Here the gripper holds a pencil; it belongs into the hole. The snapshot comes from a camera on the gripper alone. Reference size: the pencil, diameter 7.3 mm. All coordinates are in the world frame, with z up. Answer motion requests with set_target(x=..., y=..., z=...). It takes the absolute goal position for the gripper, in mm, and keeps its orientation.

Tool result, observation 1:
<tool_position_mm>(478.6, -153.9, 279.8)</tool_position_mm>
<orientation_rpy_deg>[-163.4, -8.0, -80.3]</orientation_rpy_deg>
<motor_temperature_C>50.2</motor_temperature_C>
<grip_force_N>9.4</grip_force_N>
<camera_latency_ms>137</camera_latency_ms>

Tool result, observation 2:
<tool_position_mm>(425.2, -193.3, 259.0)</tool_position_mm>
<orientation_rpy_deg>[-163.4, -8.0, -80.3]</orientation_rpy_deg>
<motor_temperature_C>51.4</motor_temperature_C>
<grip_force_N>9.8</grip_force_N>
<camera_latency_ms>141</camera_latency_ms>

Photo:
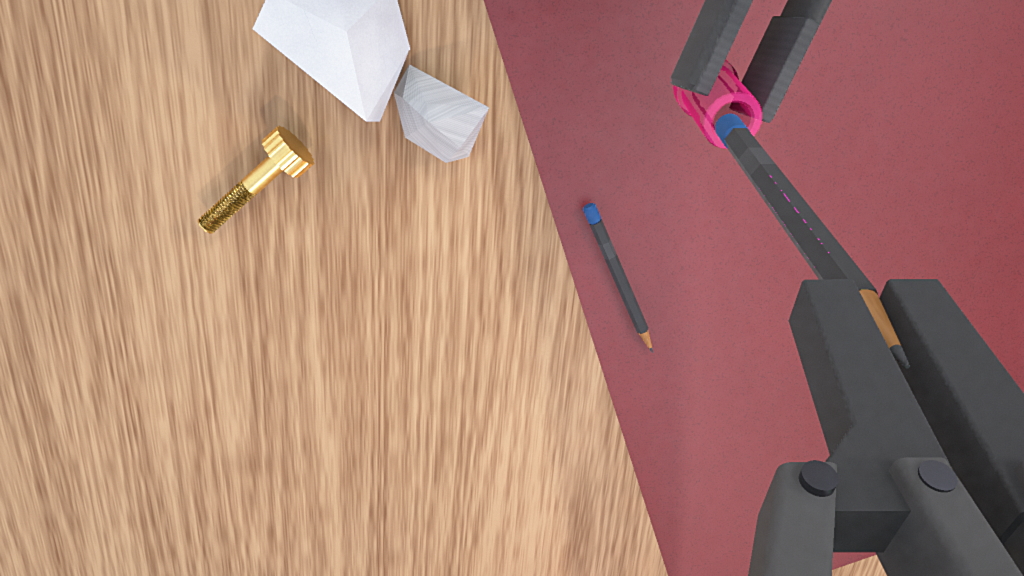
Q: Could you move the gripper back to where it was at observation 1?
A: set_target(x=478.6, y=-153.9, z=279.8)

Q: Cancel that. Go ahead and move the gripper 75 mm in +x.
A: set_target(x=500.2, y=-193.3, z=259.0)
